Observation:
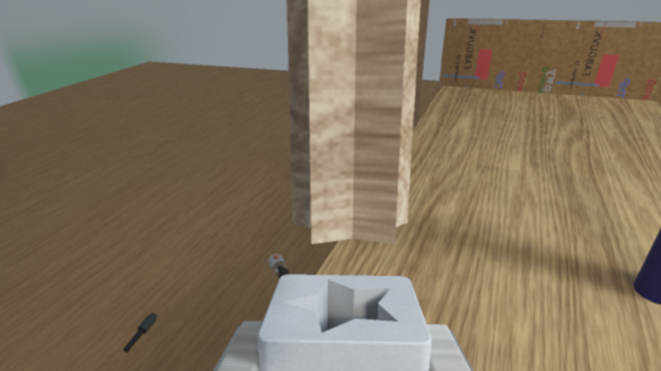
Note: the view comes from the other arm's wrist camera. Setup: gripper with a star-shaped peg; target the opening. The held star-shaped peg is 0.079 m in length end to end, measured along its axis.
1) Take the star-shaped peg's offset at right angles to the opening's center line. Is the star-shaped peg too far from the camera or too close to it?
Too close to the camera, by 4.2 mm.
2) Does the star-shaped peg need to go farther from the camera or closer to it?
Farther from the camera, by 4.2 mm.
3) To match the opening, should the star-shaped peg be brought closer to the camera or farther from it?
Farther
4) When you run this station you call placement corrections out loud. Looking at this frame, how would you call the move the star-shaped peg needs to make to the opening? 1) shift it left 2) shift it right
1
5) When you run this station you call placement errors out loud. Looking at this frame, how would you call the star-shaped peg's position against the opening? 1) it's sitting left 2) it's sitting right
2
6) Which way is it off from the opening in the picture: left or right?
Right
